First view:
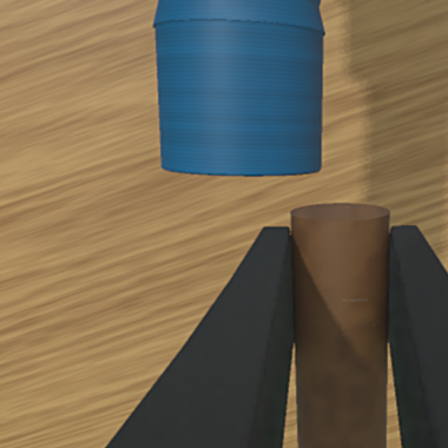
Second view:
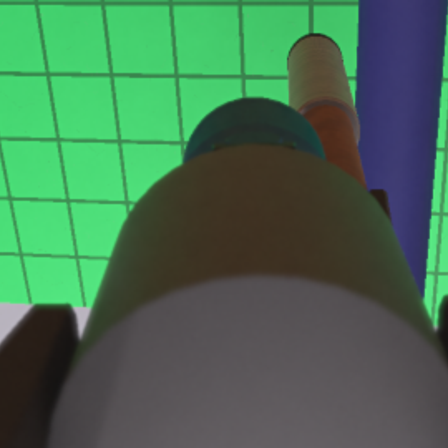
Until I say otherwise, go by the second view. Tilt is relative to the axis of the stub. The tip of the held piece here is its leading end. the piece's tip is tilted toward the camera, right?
no
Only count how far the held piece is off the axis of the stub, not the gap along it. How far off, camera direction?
14.0 mm too close to the camera.
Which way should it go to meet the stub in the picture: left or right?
Right
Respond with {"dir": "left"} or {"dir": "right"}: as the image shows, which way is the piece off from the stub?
{"dir": "left"}
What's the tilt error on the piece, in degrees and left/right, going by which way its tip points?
2° left
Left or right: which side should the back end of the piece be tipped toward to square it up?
Left
